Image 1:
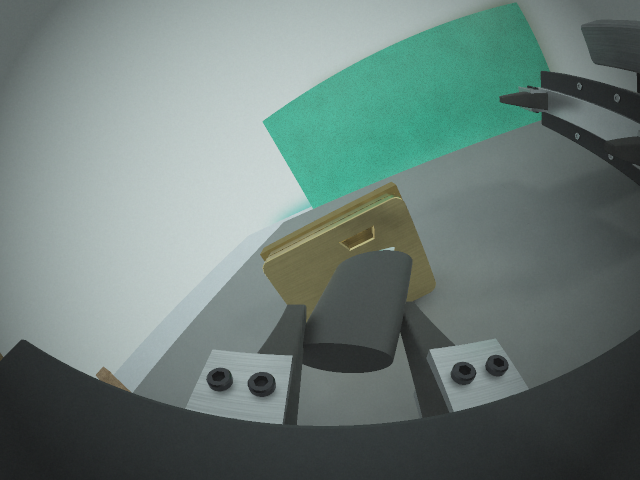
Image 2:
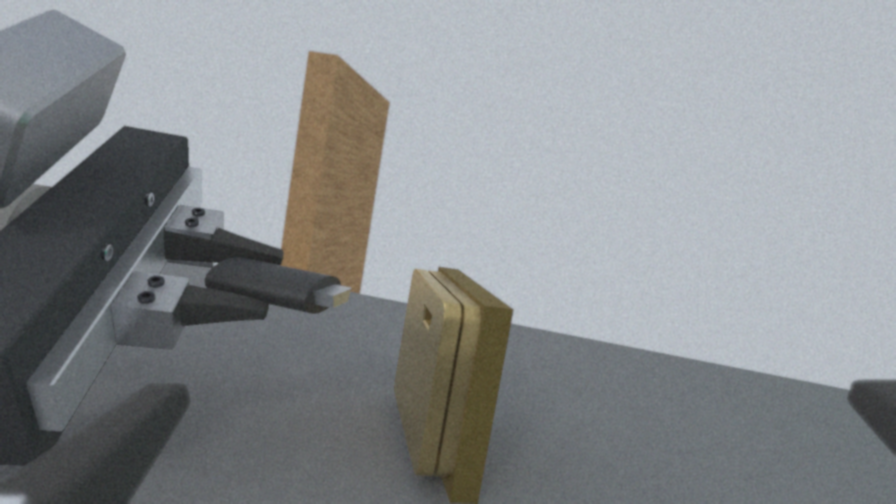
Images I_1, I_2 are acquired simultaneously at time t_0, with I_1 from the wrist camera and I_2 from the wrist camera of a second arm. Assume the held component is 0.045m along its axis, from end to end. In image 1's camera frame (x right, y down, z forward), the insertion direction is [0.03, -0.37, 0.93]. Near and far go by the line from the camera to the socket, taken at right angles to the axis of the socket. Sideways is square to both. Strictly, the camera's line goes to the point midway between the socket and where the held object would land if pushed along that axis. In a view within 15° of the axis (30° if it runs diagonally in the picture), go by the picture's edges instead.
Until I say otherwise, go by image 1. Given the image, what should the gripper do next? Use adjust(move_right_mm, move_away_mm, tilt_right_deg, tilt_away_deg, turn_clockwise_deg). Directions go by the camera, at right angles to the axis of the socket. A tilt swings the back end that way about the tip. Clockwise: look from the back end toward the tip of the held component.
adjust(-4.2, 5.0, 23, -3, -1)
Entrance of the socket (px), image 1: (359, 239)
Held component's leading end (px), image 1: (375, 256)
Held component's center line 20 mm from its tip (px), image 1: (362, 293)
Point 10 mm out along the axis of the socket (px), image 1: (361, 247)
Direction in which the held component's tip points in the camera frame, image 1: [0.37, -0.52, 0.77]
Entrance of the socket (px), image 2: (426, 317)
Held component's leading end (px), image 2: (341, 298)
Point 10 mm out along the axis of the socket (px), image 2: (401, 314)
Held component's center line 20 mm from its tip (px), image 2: (291, 287)
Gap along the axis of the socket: 32.9 mm
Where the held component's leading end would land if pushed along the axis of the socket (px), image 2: (430, 309)
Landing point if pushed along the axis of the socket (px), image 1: (364, 227)

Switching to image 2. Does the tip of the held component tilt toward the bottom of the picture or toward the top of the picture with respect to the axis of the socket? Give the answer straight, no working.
Down

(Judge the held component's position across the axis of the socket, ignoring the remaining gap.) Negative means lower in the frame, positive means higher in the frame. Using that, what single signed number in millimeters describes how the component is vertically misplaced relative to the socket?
+3.2 mm
